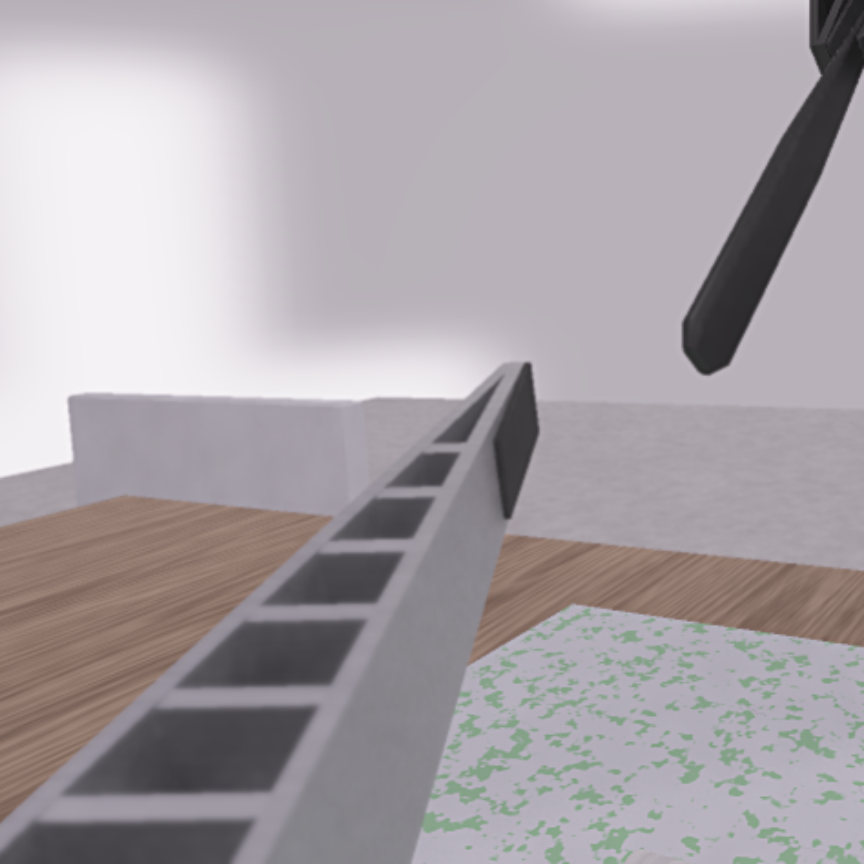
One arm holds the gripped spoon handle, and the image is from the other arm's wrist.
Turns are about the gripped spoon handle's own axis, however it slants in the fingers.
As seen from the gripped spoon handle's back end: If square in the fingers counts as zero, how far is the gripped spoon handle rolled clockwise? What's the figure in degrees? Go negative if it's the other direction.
5
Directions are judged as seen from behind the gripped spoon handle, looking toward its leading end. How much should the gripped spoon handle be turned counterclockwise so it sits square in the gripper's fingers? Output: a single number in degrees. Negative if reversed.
5
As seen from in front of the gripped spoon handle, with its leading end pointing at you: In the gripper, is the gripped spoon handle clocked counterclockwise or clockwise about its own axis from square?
Counterclockwise
